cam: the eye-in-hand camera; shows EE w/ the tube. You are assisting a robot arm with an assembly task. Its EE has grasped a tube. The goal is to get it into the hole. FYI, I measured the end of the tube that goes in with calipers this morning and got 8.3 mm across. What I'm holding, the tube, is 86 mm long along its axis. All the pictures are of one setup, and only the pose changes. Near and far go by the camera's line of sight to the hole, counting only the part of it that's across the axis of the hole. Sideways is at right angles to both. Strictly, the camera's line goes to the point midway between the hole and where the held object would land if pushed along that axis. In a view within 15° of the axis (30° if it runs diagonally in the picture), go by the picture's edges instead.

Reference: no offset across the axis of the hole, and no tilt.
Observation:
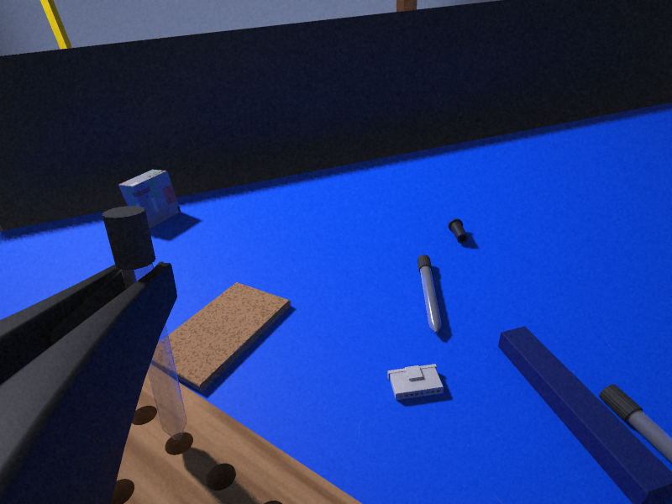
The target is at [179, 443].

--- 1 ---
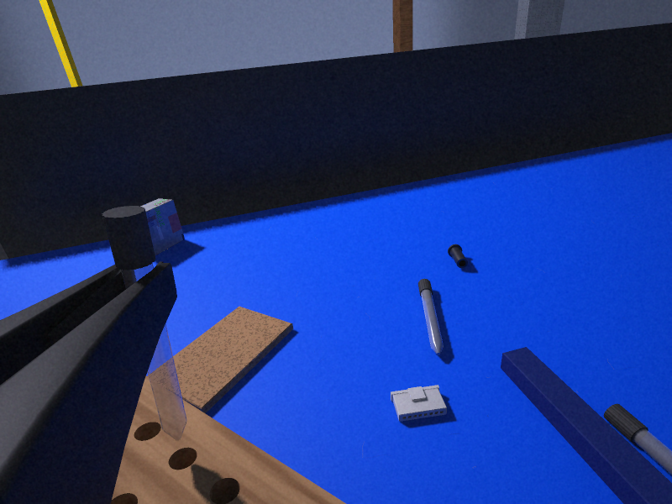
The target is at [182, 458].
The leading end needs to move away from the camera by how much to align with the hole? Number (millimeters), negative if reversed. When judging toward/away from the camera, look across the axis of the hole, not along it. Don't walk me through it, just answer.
-2.3

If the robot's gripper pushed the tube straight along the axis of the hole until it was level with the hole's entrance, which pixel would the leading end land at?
[180, 454]

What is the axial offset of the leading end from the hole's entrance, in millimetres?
7.4 mm

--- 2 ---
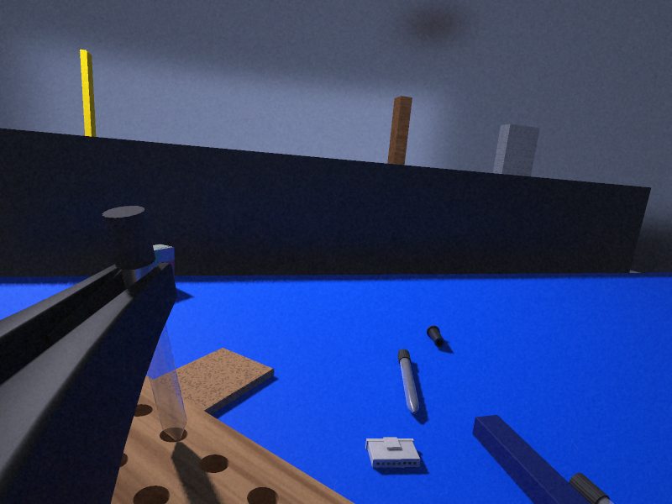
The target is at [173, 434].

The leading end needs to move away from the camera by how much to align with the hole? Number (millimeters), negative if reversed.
4.3

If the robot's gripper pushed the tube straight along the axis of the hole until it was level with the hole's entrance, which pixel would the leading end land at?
[177, 441]

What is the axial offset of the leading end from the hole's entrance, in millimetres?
1.1 mm

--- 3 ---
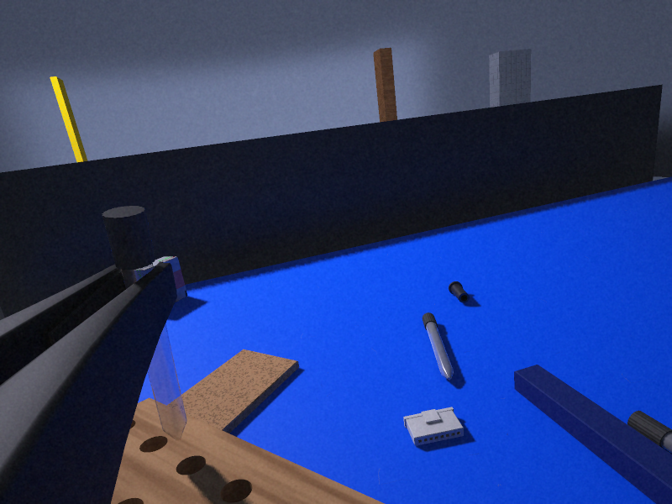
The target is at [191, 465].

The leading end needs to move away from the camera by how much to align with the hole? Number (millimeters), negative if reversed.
-9.2

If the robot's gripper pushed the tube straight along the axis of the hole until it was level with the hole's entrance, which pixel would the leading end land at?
[179, 452]

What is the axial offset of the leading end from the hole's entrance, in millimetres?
5.6 mm
